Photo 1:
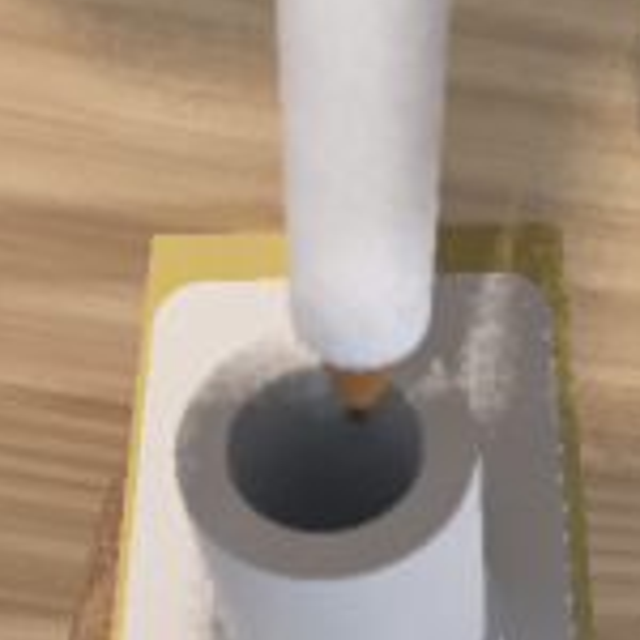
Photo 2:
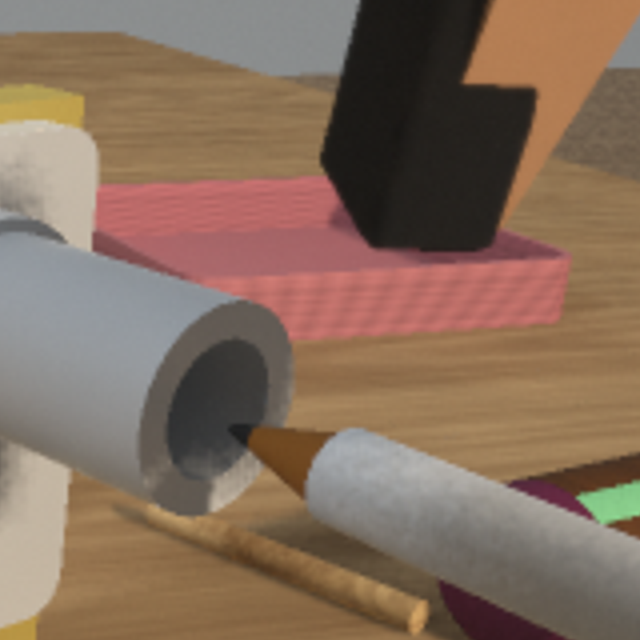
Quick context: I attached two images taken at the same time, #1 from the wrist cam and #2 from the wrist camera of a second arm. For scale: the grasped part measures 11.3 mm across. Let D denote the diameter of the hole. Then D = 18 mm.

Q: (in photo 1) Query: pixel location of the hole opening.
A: [324, 446]
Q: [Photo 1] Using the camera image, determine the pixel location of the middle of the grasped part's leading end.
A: [358, 416]
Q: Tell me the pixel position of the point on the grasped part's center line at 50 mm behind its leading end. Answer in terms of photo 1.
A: [362, 20]
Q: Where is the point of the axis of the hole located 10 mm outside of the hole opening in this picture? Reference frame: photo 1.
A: [314, 388]
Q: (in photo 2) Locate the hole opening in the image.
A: [218, 410]
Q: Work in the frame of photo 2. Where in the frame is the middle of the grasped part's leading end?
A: [232, 428]
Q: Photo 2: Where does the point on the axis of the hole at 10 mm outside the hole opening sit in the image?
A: [285, 435]
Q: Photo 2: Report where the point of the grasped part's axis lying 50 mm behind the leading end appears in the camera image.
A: [619, 596]
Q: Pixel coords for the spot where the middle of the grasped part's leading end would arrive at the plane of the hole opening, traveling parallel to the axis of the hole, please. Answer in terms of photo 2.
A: [199, 415]
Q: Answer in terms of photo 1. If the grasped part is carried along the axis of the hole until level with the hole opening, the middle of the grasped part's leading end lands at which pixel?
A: [362, 444]
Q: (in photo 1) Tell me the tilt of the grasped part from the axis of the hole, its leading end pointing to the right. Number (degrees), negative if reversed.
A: -4
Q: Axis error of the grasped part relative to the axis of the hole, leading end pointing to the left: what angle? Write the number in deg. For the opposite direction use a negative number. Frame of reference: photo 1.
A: 4
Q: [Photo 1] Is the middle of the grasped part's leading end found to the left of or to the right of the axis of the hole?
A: Right
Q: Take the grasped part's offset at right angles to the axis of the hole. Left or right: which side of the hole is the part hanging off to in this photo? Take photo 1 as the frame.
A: right
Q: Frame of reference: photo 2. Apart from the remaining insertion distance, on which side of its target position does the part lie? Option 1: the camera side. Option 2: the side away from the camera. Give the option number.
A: 1
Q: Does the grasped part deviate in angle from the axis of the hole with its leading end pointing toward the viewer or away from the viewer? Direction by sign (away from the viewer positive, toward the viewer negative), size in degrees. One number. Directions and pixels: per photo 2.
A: 4
